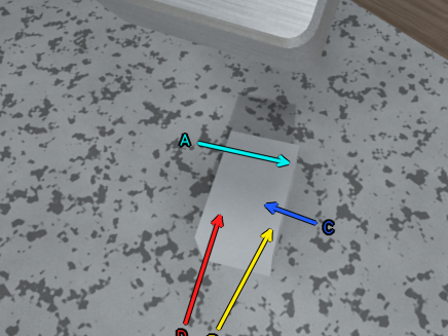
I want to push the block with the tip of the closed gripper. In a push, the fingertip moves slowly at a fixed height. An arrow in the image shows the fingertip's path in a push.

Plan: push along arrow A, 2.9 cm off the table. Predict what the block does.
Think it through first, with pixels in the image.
The push goes from [199, 143] to [287, 162].
In the image, it goes mostly right.
The center of mass is at [250, 203]. Projected to the push's height, it's at [250, 195].
The push's line passes above the center of mass.
Pushing right, above the center of mass, turns it clockwise.
Answer: It slides, and turns clockwise by about 50° (seen from above).
